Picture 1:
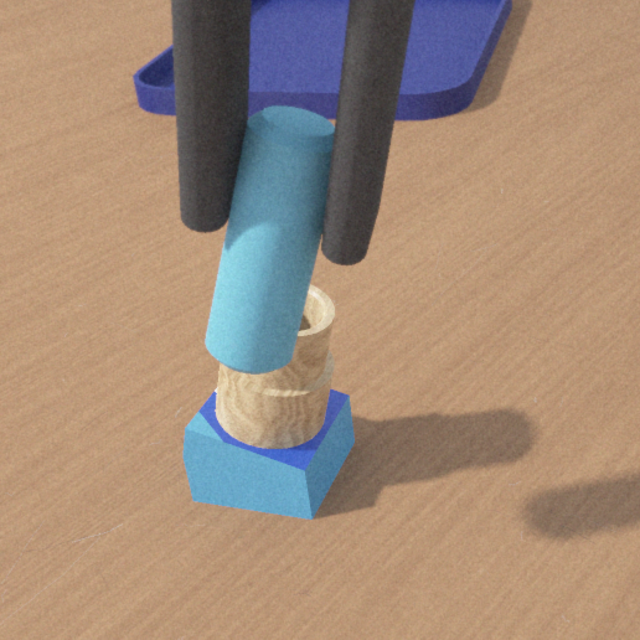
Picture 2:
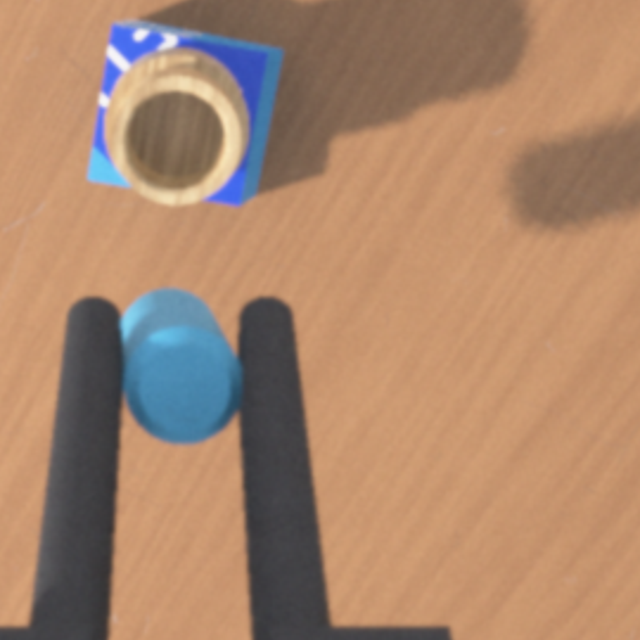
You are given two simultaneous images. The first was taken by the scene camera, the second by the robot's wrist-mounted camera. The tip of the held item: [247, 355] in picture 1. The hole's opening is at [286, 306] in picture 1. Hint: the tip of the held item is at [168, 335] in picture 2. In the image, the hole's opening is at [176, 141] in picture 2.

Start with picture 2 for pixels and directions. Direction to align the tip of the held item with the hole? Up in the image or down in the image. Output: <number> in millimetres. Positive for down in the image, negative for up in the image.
-30
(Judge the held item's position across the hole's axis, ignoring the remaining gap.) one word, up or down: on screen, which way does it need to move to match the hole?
up
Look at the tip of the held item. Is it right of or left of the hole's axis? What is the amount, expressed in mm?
left, 1 mm
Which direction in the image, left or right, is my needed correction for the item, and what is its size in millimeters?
Right, 1 mm
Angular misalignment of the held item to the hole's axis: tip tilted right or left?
left
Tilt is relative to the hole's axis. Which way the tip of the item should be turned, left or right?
It should be turned to the right.
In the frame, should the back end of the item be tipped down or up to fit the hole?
down
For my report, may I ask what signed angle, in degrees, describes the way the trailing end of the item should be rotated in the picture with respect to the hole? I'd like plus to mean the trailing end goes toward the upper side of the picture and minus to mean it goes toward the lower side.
-6.9°
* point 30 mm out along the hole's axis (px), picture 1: [304, 185]
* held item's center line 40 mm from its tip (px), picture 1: [290, 158]
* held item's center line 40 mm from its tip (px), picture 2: [181, 379]
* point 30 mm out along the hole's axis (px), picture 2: [175, 171]
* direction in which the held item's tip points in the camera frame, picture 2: [-0.05, -0.15, 0.99]
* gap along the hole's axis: 9 mm
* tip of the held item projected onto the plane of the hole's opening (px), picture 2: [168, 320]
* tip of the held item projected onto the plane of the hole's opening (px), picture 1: [243, 393]
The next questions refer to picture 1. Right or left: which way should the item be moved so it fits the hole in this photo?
right
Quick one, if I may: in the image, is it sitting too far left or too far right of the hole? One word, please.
left
